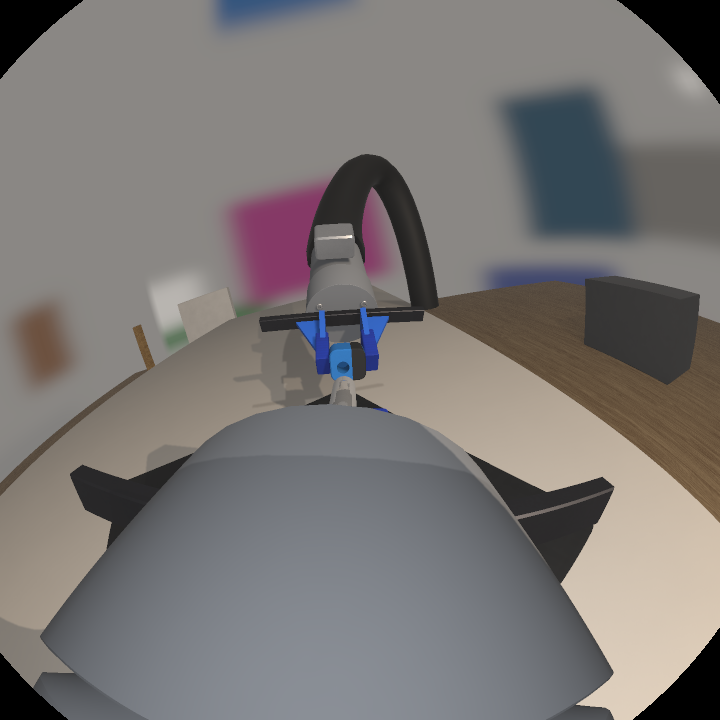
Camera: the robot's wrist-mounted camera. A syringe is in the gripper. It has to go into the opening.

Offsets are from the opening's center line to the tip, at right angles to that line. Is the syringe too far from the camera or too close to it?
Too far from the camera, by 1.6 mm.
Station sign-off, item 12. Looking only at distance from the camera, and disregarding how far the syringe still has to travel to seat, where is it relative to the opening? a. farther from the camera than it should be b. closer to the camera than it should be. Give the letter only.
a
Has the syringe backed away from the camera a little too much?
Yes
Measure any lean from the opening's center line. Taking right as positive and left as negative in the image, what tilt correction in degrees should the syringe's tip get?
-3.0°
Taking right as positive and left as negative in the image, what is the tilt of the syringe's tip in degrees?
3.0°
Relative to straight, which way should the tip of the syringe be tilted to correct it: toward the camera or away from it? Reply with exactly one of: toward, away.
toward
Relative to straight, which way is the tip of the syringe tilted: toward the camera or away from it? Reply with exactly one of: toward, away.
away
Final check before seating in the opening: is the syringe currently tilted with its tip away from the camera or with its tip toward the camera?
It is tilted with its tip 7.4° away from the camera.
